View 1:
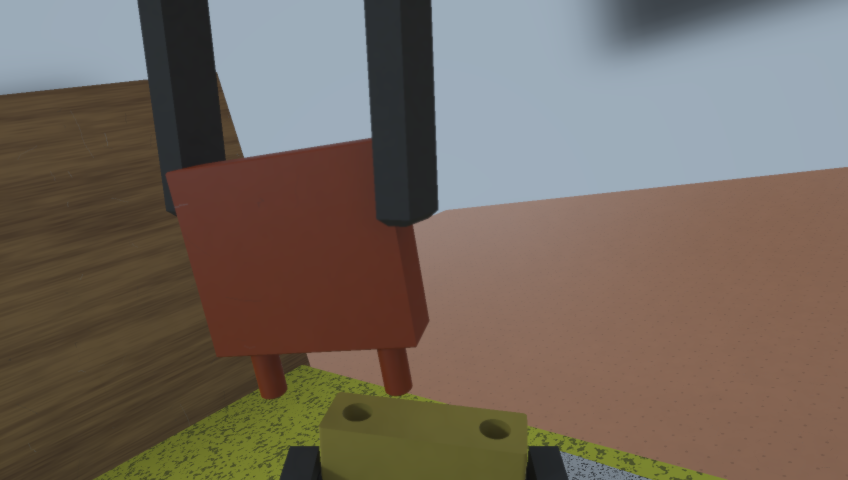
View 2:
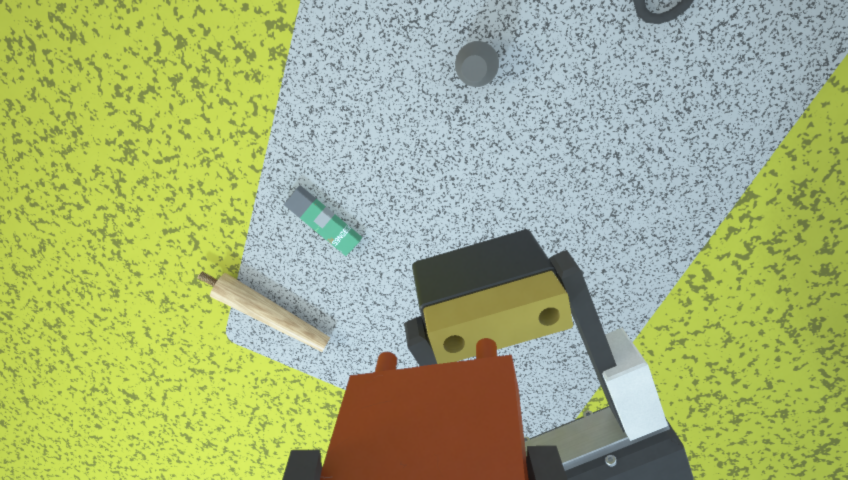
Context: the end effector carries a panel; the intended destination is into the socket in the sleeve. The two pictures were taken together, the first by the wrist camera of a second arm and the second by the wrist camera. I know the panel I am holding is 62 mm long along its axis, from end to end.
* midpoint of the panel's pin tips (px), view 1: [335, 391]
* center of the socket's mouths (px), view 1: [424, 420]
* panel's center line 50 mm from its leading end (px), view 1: [292, 205]
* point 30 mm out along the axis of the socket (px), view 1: [426, 311]
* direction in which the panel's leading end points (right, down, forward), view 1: [0.16, 0.96, 0.24]
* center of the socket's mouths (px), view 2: [501, 330]
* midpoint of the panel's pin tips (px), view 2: [436, 351]
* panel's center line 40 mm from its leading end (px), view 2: [427, 443]
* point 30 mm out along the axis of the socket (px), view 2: [524, 388]
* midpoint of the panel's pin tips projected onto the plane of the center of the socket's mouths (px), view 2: [434, 345]
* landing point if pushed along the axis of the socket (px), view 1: [335, 404]
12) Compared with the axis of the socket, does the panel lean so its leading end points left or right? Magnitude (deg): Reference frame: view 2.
right, 10°
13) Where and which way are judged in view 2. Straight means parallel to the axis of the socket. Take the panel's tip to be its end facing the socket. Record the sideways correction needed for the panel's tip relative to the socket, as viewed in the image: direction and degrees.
Left, 10°
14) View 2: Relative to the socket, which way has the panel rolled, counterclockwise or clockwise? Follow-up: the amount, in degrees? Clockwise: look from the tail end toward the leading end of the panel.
clockwise, 2°
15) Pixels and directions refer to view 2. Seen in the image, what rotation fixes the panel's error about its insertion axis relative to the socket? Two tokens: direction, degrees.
anticlockwise 2
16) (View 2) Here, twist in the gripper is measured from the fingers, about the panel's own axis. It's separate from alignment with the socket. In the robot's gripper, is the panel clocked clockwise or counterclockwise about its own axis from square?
counterclockwise
